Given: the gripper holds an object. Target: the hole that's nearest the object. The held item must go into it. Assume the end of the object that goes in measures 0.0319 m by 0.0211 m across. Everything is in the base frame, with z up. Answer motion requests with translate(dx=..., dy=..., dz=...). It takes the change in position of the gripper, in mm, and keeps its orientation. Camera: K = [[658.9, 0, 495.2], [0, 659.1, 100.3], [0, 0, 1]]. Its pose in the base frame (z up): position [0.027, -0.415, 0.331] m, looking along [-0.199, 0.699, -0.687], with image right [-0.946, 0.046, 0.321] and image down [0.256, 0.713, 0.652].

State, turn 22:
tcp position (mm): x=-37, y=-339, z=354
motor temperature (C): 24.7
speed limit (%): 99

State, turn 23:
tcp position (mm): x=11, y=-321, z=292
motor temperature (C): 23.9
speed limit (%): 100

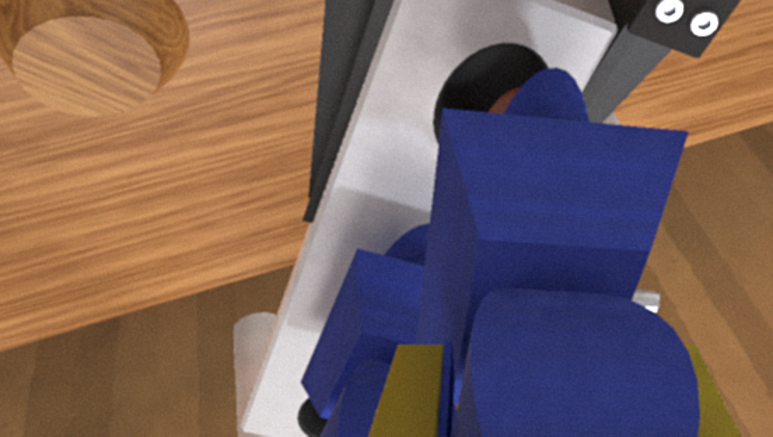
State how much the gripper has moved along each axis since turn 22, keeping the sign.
x=48, y=18, z=-62
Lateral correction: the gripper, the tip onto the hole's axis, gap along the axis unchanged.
translate(dx=6, dy=1, dz=-2)
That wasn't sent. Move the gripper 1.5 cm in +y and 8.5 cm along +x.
translate(dx=85, dy=15, dz=0)
